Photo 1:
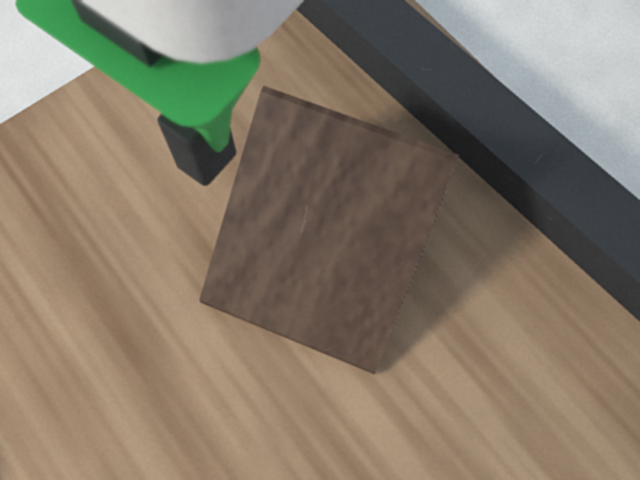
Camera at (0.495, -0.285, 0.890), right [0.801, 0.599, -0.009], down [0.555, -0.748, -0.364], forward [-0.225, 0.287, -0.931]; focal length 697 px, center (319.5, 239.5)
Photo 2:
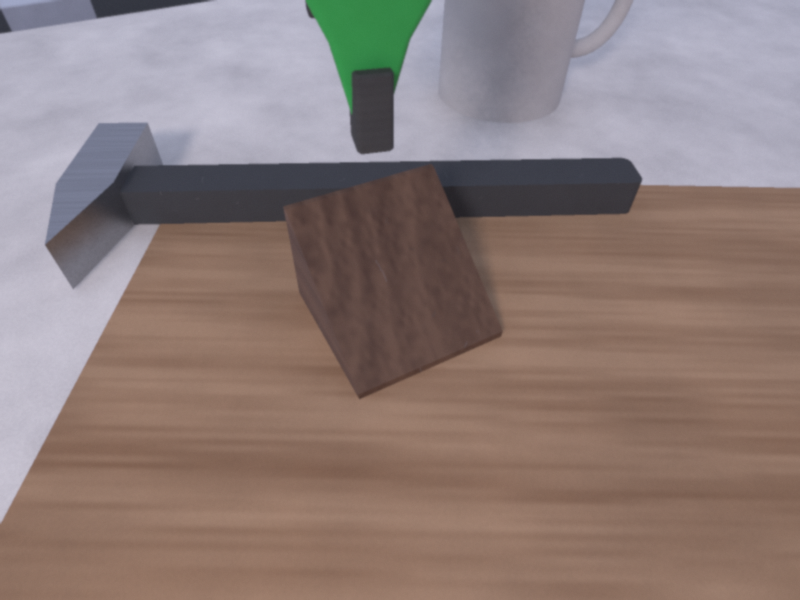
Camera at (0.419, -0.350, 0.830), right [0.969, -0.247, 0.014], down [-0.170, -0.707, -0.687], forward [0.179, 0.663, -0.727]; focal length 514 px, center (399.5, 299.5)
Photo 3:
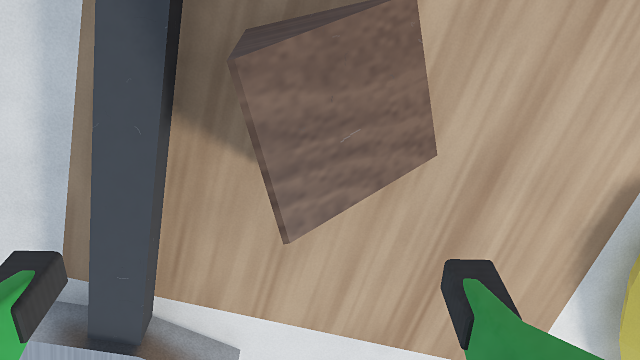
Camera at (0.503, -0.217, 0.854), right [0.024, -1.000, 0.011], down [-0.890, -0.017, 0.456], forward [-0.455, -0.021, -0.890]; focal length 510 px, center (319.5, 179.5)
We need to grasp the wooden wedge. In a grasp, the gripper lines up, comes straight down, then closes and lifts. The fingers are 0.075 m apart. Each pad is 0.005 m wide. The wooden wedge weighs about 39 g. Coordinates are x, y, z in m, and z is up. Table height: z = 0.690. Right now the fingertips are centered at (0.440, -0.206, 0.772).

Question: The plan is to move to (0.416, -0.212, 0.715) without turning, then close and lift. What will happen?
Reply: It slips out as the fingers close.
